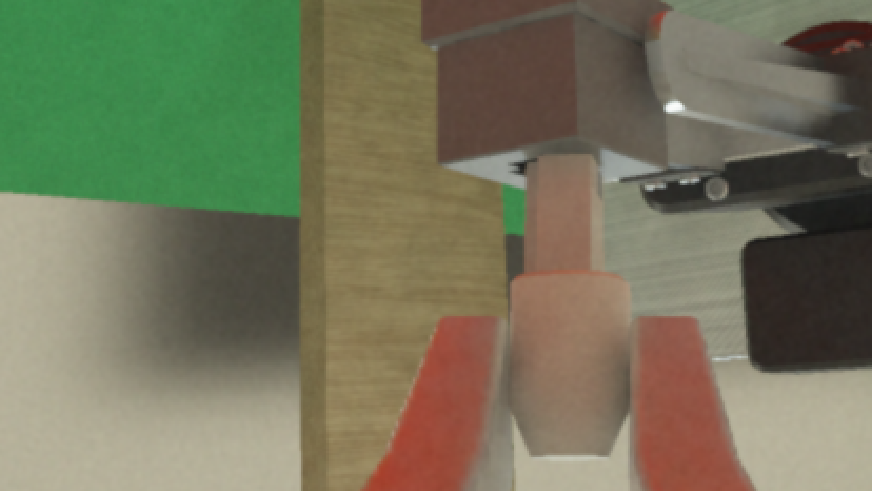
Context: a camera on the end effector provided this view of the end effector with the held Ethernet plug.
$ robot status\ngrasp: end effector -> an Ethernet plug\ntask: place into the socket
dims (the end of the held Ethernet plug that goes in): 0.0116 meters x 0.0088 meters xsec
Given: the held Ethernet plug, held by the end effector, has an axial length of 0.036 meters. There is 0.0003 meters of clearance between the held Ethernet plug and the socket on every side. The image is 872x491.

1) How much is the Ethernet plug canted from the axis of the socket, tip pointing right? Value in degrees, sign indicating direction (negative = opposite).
2

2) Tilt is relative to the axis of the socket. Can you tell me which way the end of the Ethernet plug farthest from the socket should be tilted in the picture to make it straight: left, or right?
Right

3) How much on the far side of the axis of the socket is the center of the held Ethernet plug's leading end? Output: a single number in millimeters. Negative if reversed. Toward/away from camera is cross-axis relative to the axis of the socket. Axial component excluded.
-3.5

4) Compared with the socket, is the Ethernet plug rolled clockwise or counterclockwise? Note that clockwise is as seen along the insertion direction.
clockwise

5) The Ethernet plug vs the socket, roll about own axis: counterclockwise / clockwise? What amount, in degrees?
24° clockwise

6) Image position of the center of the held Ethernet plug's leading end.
(572, 165)

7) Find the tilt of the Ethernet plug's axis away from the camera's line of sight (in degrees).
74

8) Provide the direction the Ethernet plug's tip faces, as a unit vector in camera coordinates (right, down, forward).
[0.00, -0.95, 0.32]

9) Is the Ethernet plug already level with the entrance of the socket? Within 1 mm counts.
yes

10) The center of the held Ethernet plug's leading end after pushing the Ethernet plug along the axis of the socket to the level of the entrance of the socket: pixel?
(572, 161)

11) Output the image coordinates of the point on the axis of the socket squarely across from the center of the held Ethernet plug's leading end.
(555, 171)
